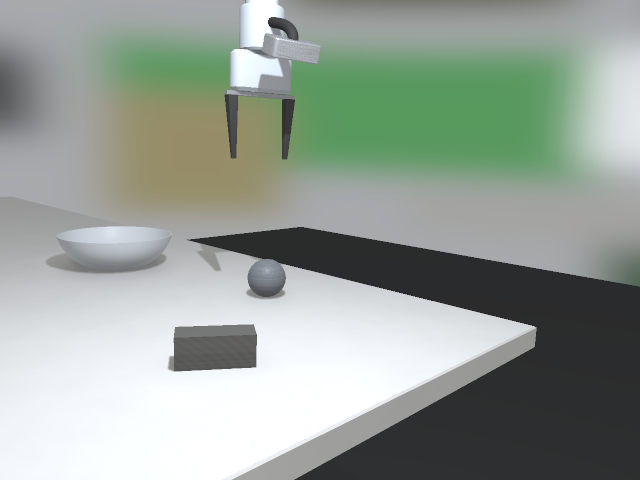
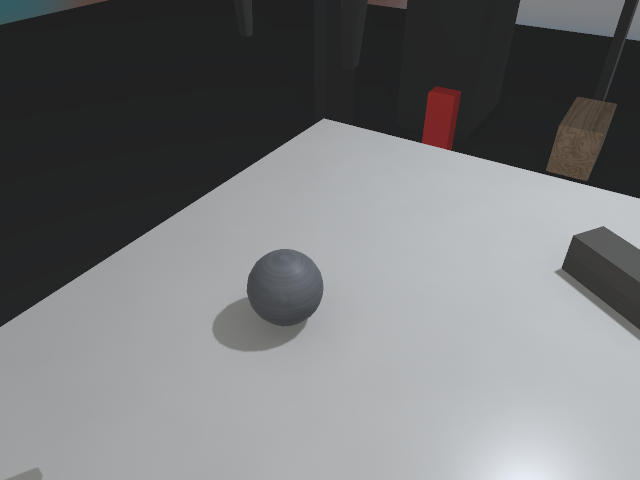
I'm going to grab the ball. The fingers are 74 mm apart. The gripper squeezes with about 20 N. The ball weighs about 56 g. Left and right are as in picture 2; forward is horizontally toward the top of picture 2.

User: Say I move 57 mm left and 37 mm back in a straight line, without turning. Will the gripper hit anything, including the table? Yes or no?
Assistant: No
